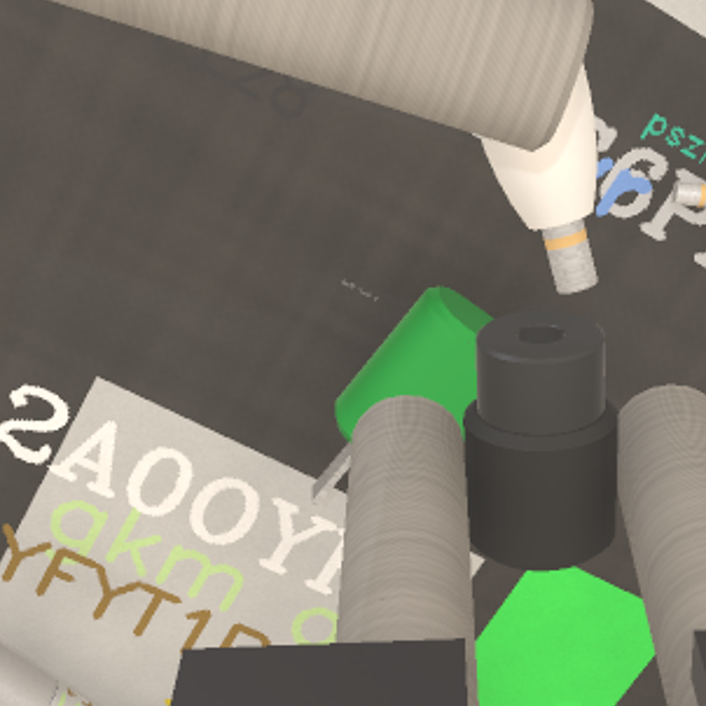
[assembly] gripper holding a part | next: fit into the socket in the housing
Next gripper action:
Swing the part's back end 14 deg to the right and 8 deg nearer to the camera, pivoting on its tip. Shift the part 3.8 mm to the left and 3.1 mm nearer to the camera. Then slide it straight in.

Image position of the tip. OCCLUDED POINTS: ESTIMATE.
(577, 286)

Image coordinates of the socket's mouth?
(540, 333)

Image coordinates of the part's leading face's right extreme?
(598, 281)

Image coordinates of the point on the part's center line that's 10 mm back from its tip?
(553, 190)

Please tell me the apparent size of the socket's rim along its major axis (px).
47

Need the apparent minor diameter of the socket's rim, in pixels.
19

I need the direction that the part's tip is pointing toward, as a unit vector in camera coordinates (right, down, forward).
[0.27, 0.90, 0.35]

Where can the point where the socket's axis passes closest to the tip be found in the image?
(540, 298)

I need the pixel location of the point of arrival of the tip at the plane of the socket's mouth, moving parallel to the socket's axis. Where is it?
(577, 321)
